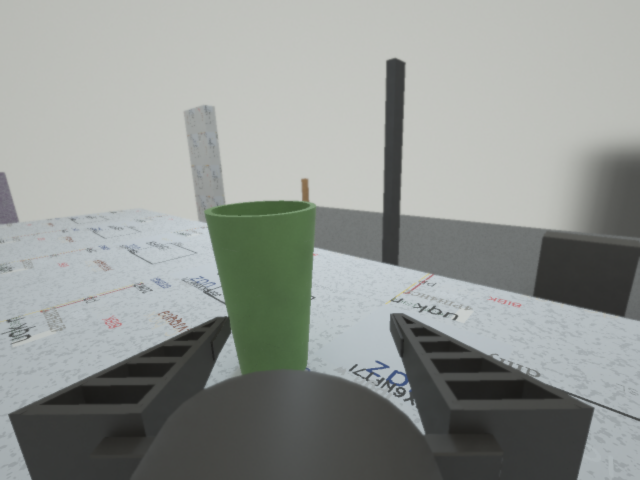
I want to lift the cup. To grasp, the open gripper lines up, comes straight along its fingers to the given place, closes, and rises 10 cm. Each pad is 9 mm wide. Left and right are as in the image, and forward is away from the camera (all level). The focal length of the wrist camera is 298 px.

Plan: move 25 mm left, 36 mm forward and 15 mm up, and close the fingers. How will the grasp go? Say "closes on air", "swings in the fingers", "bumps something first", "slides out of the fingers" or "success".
success

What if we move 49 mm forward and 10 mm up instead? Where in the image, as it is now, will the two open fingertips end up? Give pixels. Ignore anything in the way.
[250, 270] and [372, 267]

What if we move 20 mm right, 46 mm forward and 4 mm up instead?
[281, 279] and [404, 276]

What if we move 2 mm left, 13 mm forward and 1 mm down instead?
[234, 313] and [379, 310]

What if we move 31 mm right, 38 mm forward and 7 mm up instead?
[297, 280] and [426, 277]
